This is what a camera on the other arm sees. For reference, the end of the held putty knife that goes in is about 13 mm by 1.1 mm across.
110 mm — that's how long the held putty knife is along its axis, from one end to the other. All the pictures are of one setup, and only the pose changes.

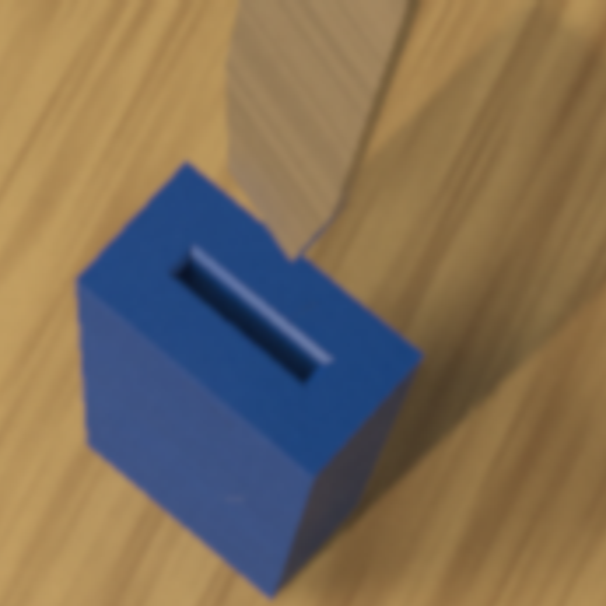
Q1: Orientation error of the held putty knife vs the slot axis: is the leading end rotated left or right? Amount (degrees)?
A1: 4° left

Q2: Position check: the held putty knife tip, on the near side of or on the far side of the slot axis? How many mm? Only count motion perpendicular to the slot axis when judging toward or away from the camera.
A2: 0 mm

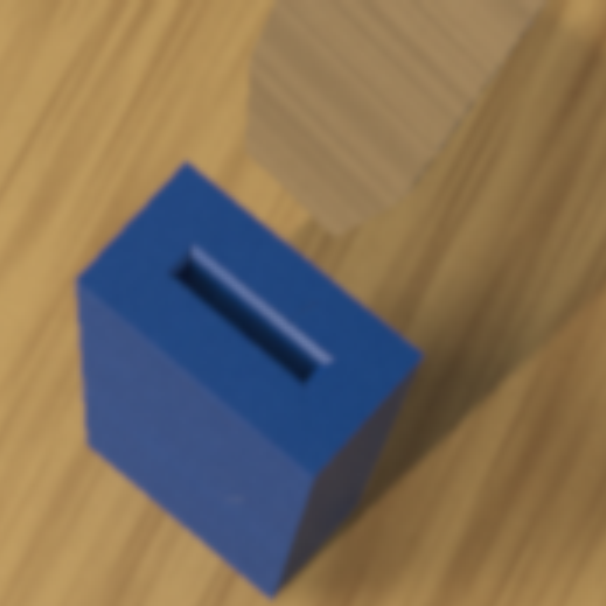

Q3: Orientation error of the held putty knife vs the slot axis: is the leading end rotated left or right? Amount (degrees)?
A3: 11° left

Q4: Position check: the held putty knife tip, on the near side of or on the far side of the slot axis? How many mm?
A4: 1 mm to the near side

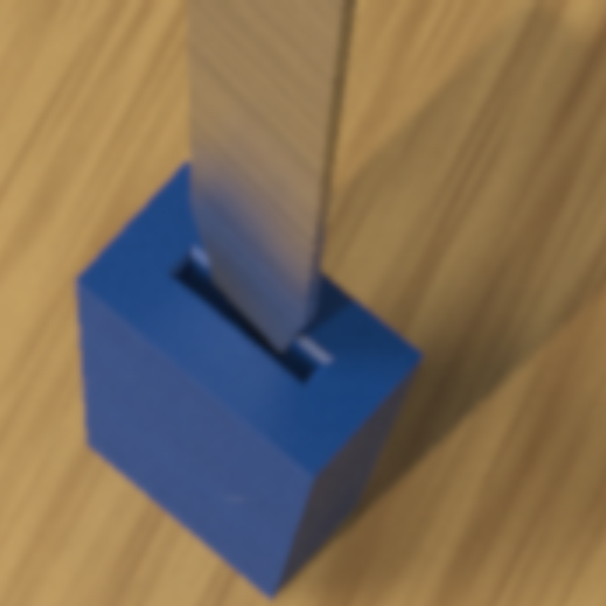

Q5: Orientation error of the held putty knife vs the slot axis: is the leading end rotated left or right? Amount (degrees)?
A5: 4° right

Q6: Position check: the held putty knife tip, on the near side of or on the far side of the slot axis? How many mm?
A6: 0 mm

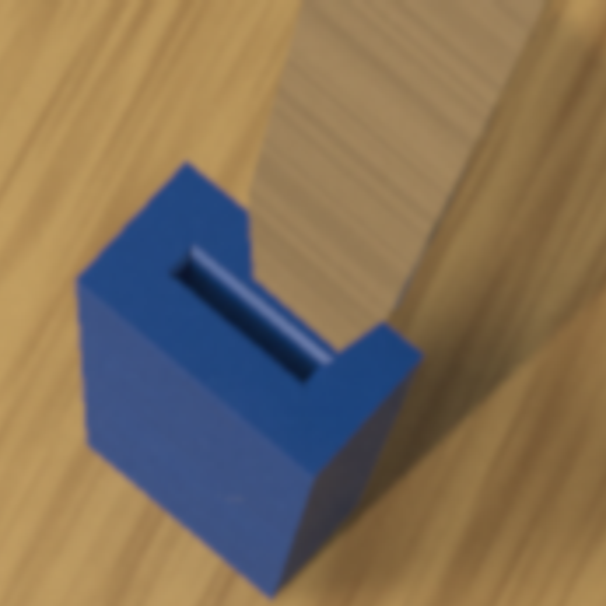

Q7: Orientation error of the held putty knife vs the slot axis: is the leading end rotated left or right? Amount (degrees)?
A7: 4° left

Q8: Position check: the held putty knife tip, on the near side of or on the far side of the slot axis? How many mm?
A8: 5 mm to the near side

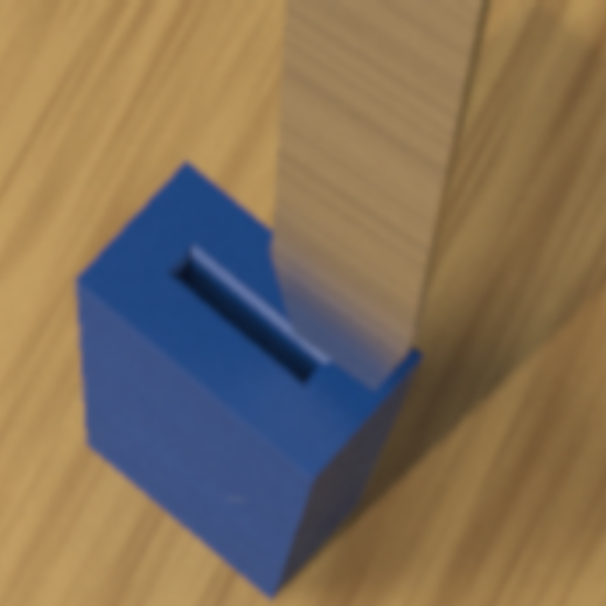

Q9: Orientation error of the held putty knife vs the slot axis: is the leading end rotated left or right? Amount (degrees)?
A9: 5° right

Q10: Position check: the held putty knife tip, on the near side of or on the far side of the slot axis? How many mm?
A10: 4 mm to the near side

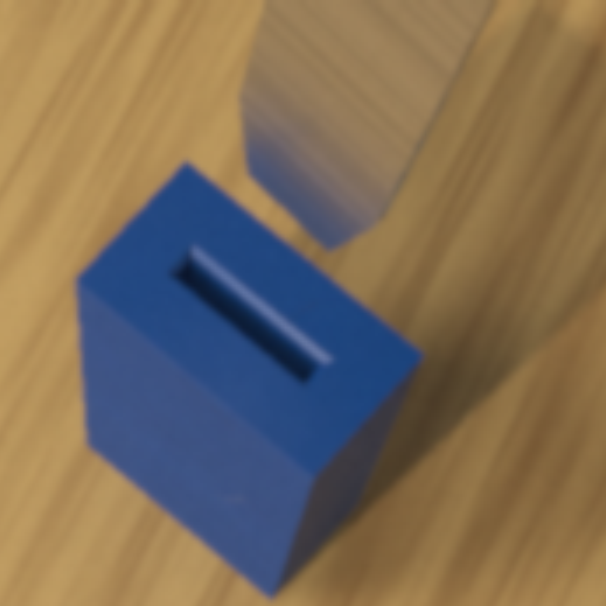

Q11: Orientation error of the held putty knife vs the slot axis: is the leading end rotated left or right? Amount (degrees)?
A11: 5° left

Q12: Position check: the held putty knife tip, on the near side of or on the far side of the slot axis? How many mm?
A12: 3 mm to the far side

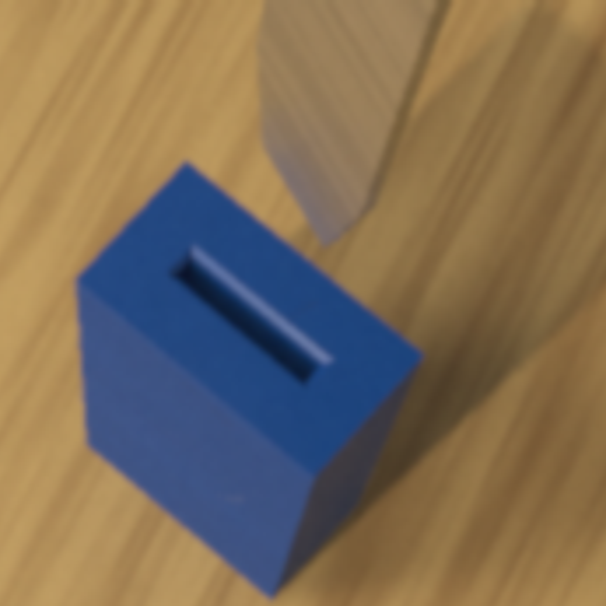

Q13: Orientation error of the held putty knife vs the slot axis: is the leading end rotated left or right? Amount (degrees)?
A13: 2° left

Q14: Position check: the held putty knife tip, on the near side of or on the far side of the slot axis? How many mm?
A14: 1 mm to the near side

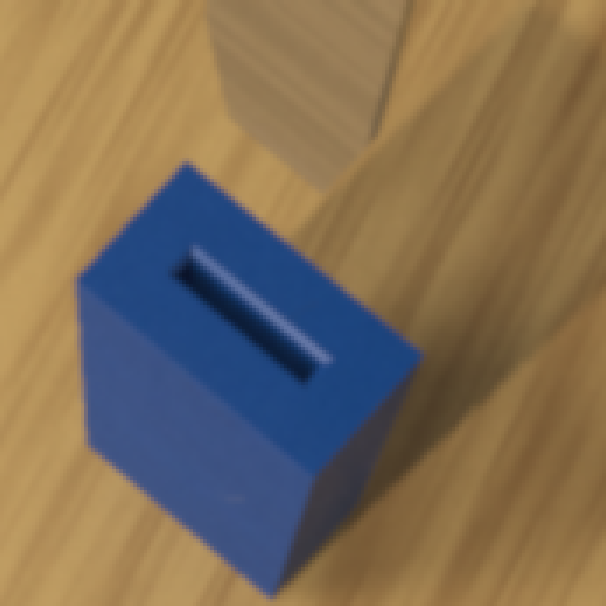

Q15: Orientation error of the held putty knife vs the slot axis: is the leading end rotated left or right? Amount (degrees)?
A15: 0°

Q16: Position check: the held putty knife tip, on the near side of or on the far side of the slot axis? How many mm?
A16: 0 mm
